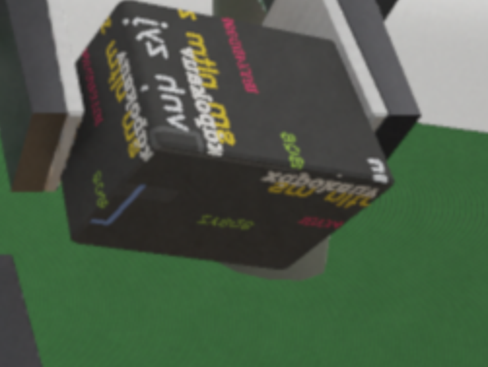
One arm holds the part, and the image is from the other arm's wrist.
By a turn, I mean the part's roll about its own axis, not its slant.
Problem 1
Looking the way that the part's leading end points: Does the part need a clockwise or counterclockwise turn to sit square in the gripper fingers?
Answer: Clockwise
